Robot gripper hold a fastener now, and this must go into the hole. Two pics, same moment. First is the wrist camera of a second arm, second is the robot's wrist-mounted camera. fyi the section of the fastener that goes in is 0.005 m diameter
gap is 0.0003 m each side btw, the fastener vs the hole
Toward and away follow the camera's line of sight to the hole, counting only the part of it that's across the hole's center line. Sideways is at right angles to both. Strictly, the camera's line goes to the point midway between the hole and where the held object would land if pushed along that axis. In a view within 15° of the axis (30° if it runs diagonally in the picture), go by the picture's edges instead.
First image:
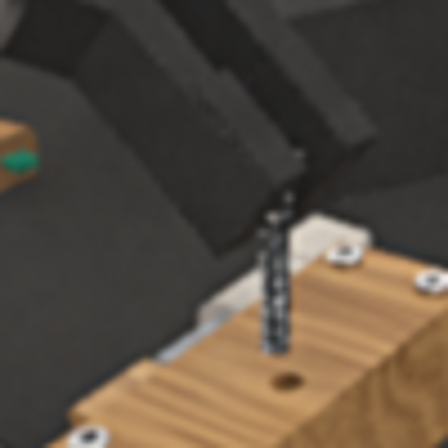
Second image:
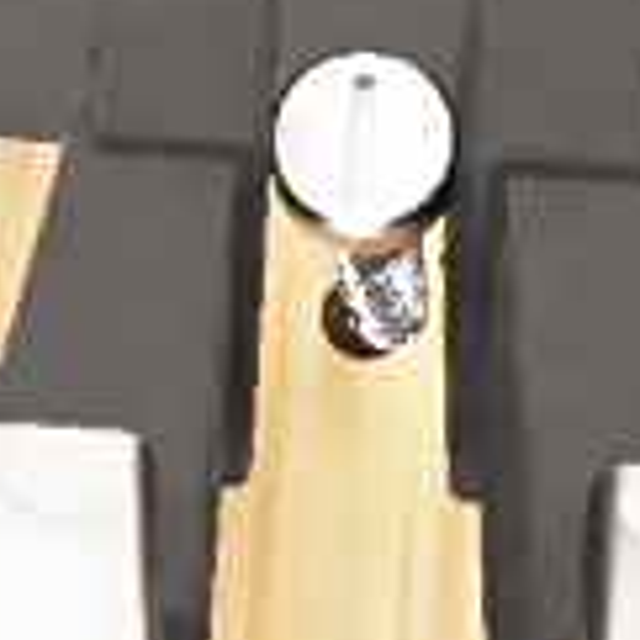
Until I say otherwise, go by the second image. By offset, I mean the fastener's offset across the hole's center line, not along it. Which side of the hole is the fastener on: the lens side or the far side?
the lens side
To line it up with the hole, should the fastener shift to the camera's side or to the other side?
the other side
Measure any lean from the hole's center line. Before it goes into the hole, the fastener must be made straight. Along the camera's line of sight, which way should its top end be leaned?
Away from the camera
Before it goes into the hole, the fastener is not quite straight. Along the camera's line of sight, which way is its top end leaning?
Toward the camera
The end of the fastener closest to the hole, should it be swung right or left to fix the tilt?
It should be swung left.
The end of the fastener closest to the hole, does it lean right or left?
It leans right.
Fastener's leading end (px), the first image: (275,350)
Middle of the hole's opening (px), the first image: (287,382)
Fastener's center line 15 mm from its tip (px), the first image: (275,262)
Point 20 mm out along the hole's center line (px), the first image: (274,276)
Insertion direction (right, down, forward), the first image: [0.10, 0.85, 0.52]
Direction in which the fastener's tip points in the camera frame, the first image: [0.00, 0.92, 0.38]
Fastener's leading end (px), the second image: (390,309)
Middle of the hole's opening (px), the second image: (364,317)
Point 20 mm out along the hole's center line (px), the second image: (416,226)
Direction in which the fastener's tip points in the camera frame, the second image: [0.13, 0.32, 0.94]
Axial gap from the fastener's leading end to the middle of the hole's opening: 6.2 mm
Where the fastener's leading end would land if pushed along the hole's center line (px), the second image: (374,334)
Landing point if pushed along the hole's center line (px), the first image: (279,382)
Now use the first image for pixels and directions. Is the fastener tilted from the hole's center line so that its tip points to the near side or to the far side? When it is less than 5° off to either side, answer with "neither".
Near side
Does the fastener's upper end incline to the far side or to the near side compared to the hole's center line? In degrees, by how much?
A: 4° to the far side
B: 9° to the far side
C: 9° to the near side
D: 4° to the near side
B
